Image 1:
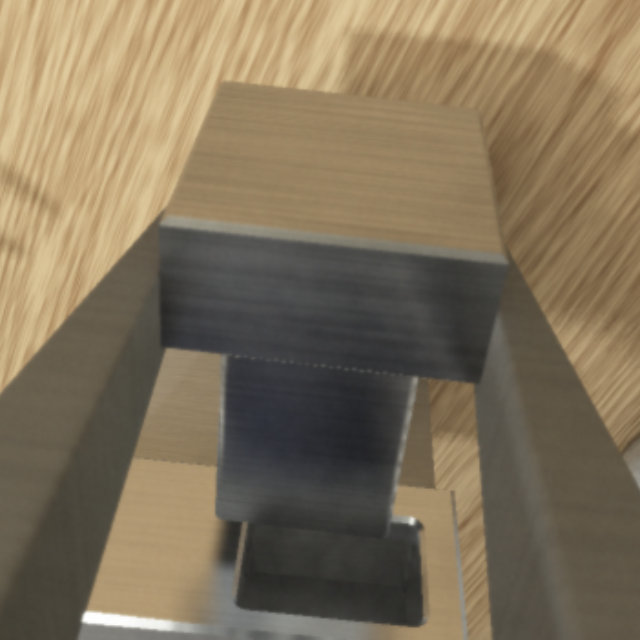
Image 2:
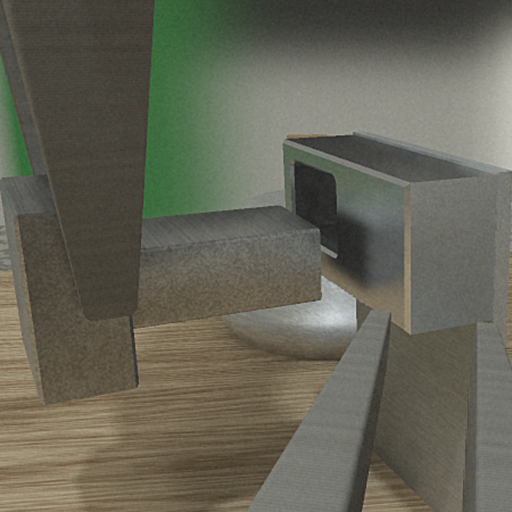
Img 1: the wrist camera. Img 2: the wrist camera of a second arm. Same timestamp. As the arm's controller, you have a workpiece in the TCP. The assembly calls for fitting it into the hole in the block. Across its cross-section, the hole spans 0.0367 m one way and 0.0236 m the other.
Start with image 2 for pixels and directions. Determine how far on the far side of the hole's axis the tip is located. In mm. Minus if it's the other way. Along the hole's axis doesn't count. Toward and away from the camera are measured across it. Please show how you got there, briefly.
Image 2: tip at x=299, y=250, hole at x=312, y=206
Image 1: tip at x=306, y=485, hole at x=332, y=560
Let g be the gap along the axis, d the offset away from image 2's camera, and s the offset downward in image 2
s ≈ 13.2 mm
In image 2 it looks 5.7 mm out along the axis: 0.94 g + 0.35 d - 0.01 s = 5.7
In image 1 it looks -7.8 mm across the axis (right is positive): 0.95 d - 0.32 s = -7.8
Solving: g = 7.6 mm, d = -3.8 mm
So: -3.8

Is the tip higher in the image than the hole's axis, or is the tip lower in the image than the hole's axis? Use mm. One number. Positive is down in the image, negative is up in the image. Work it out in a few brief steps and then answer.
Tip at x=299, y=250, hole at x=312, y=206
Gap along the axis ≈ 7.6 mm
Pushed straight in, it lands at x=322, y=248
Its miss has a component of 42.4 px down in the image
Scale that way ≈ 3.21 px/mm
Offset = 42.4 / 3.21 = 13.2 mm
So: 13.2

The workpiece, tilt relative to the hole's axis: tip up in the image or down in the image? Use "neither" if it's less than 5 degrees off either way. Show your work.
Tip at x=299, y=250
50 mm back along its center line: x=132, y=271
If it were straight, that would be at x=132, y=271
The difference has a component of 0.0 px down in the image
At about 3.55 px/mm, that's 0.0 / 3.55 = 0.0 mm
Its rear end leans asin(0.0 / 50) = 0° that way
So: neither

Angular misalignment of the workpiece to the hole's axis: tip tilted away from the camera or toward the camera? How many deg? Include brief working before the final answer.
If it were straight, the workpiece would be seen about 70° from end-on
It's seen about 70° from end-on
Its rear end leans 70 - 70 = 0°
So: 0 degrees

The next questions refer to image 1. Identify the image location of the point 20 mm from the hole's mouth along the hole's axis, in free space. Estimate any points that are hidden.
x=342, y=494

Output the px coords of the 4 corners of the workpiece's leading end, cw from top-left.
x=231, y=436, x=389, y=454, x=388, y=539, x=213, y=518

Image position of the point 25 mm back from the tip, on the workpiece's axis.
x=315, y=398

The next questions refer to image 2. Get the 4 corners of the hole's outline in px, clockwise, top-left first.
x=290, y=160, x=334, y=178, x=336, y=256, x=293, y=230

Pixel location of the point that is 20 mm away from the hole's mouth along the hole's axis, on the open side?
x=251, y=212

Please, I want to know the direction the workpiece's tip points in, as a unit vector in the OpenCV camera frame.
[0.88, -0.15, 0.45]

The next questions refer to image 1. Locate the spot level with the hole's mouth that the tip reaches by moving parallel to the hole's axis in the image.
x=303, y=509
